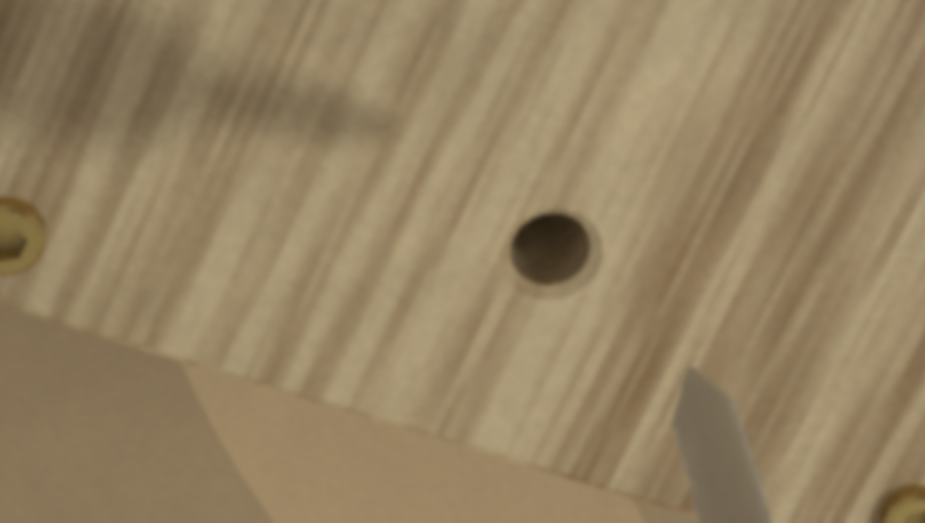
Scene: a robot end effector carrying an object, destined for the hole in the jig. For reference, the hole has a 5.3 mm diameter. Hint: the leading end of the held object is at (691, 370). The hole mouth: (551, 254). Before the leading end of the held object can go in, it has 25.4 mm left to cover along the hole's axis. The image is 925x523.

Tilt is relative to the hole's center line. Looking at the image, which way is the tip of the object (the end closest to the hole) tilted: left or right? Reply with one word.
right
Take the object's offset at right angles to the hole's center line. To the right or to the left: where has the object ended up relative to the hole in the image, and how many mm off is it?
To the right, 5.8 mm
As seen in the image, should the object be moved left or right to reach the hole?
Left
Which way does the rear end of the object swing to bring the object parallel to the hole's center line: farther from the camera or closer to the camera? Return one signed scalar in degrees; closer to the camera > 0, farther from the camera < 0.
-3
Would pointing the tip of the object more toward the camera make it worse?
No
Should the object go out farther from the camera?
Yes
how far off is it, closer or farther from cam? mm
closer, 4.5 mm
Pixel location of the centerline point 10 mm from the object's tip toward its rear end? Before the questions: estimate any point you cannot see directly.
(718, 464)
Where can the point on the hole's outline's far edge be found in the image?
(563, 288)
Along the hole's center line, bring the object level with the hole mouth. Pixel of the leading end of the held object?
(618, 167)
